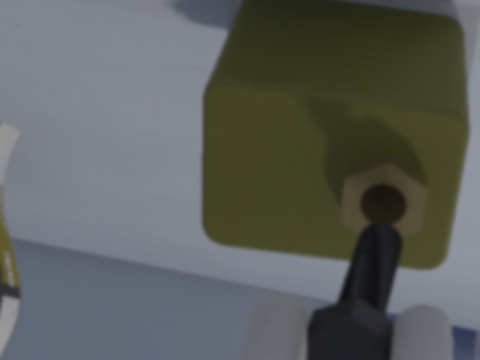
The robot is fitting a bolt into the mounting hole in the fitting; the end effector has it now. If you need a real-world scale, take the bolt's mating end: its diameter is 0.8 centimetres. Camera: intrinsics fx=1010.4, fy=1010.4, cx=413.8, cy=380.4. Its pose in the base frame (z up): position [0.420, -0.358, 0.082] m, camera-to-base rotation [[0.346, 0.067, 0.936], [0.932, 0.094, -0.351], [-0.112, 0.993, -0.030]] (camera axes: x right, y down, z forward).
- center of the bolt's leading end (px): (381, 240)
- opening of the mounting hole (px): (383, 205)
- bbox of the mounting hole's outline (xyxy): [359, 183, 407, 226]
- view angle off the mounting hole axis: 30°
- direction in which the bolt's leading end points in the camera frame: [0.12, -0.62, 0.78]
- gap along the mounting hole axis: 6.3 mm
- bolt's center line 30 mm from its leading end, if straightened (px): (372, 348)
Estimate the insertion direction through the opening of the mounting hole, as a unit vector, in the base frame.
[0.68, -0.32, -0.66]
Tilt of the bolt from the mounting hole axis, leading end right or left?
right
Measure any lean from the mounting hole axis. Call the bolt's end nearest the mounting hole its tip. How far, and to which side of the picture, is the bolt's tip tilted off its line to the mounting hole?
6° to the right
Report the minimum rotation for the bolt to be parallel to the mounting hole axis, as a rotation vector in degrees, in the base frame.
[-4, 2, -5]
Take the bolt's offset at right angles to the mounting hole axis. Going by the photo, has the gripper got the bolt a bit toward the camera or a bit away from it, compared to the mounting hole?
A bit away from the camera, 3.3 mm.
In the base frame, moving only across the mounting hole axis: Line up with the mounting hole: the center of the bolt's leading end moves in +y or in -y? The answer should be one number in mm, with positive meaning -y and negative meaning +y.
-0.7
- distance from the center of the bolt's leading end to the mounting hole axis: 3.3 mm
